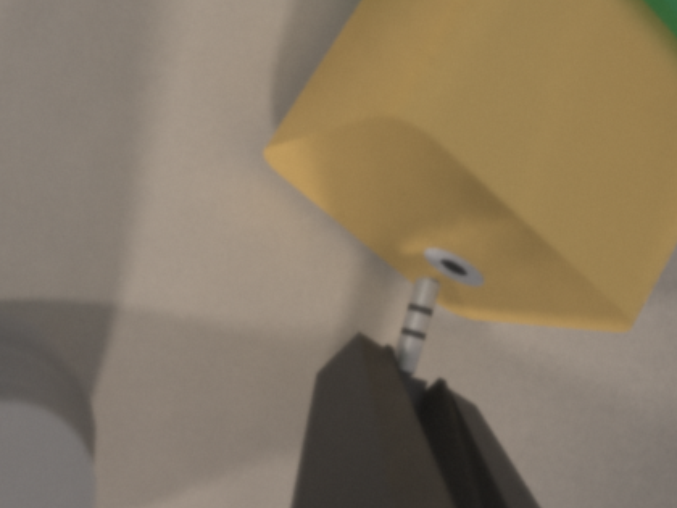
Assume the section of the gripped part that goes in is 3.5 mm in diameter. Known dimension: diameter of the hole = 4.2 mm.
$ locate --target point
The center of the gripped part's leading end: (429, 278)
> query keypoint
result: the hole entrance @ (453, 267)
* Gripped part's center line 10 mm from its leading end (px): (409, 346)
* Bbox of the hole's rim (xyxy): [440, 258, 467, 275]
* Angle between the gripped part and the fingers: 55 degrees
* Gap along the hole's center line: 3 mm
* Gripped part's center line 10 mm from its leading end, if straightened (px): (394, 337)
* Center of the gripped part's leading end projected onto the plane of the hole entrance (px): (438, 262)
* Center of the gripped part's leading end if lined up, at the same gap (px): (444, 283)
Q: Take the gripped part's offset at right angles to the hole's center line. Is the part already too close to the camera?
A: No
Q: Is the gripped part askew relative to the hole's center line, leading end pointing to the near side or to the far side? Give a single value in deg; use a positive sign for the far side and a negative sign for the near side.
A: -11
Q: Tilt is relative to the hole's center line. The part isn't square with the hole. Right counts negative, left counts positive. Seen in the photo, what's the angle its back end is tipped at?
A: -14°
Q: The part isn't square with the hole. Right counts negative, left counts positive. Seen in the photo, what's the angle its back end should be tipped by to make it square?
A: 14°
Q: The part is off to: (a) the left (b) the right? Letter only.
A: a
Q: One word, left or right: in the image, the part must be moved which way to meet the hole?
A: right
